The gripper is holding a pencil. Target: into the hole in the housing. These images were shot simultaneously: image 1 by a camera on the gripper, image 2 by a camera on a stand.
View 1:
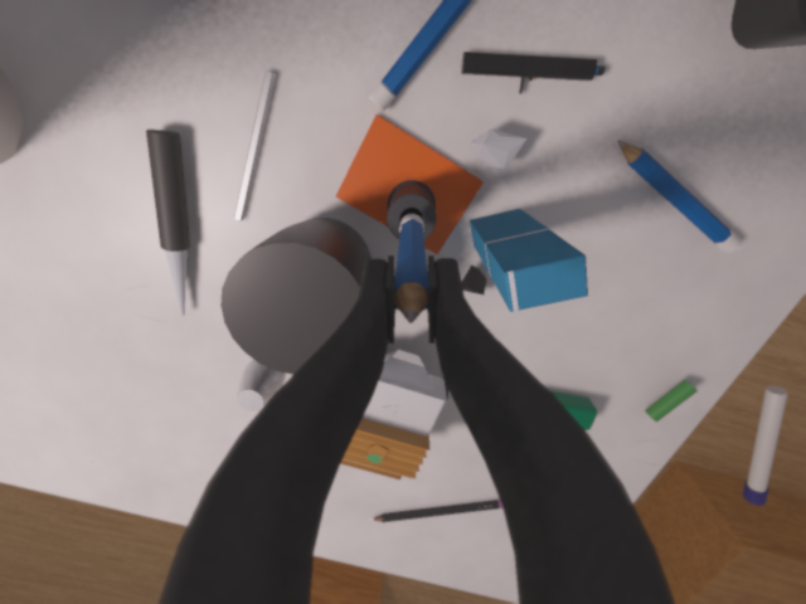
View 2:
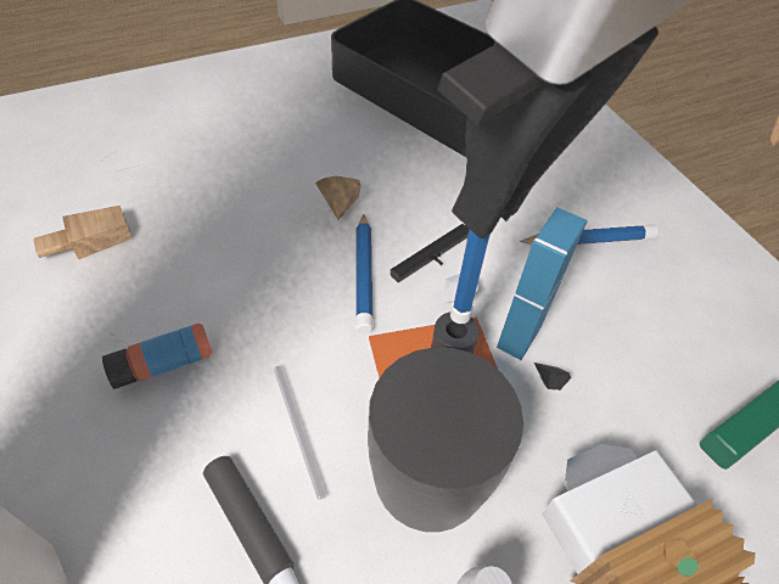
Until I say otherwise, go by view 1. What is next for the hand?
It's lined up and straight, so push it straight in.

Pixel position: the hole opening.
(411, 219)

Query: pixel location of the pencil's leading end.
(411, 225)

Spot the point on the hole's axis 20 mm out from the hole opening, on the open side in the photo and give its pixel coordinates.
(412, 229)

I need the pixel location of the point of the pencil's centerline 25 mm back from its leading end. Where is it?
(411, 239)

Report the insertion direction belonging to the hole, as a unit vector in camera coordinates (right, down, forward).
[0.02, -0.40, 0.92]

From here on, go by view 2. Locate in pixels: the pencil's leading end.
(460, 316)

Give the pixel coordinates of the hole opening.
(456, 329)

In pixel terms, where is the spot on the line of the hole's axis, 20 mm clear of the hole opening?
(462, 306)

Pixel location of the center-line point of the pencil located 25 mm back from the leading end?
(467, 286)

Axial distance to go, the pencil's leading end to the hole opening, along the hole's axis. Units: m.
0.0115 m

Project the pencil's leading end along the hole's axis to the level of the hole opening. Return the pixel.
(457, 329)

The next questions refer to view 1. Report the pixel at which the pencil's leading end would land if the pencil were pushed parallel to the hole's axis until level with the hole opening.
(411, 219)
